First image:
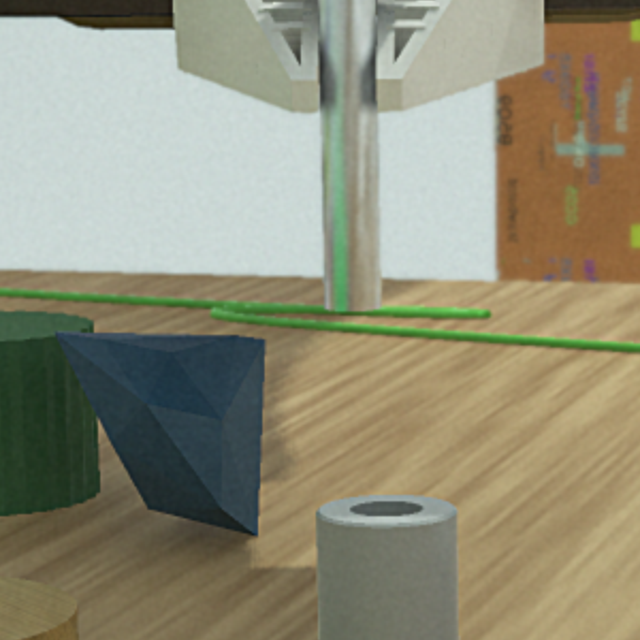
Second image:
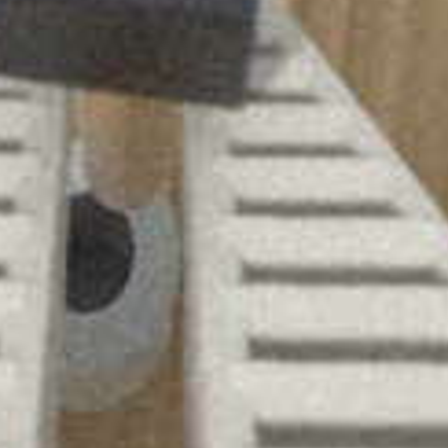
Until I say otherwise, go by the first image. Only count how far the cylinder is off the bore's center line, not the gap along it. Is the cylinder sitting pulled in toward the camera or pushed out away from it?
Pulled in toward the camera, 0.9 mm.
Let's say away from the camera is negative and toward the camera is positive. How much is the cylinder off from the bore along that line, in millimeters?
+0.9 mm
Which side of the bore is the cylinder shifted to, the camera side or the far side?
The camera side, 0.9 mm.
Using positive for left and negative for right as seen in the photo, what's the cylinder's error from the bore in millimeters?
+3.6 mm
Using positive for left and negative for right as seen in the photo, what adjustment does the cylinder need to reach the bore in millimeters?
-3.6 mm
